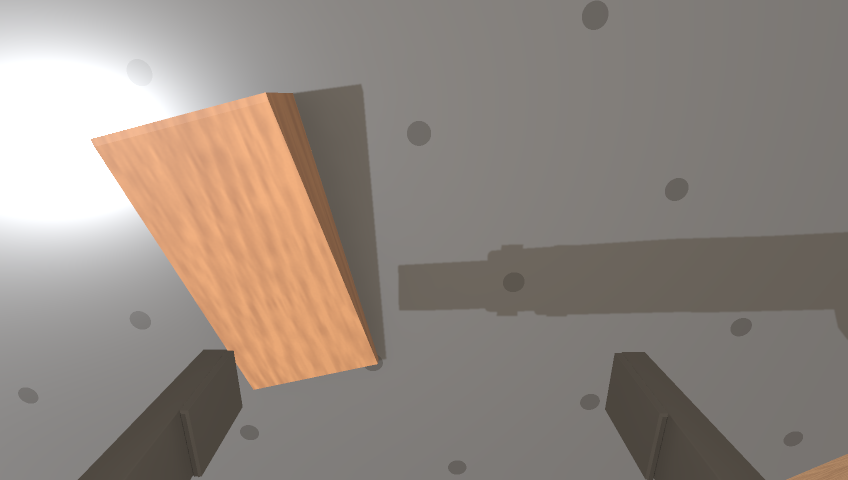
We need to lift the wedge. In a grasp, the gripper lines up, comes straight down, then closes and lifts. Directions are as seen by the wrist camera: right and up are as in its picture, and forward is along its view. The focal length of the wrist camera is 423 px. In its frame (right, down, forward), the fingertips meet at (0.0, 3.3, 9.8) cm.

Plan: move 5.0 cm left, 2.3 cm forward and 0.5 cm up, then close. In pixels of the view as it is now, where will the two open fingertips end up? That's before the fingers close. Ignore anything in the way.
(99, 334) and (398, 336)

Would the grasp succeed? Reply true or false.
false

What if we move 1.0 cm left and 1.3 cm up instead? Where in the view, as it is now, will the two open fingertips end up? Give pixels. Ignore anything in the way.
(196, 324) and (566, 326)

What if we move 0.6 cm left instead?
(213, 378) and (583, 381)

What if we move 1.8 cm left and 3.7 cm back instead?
(6, 461) and (596, 465)
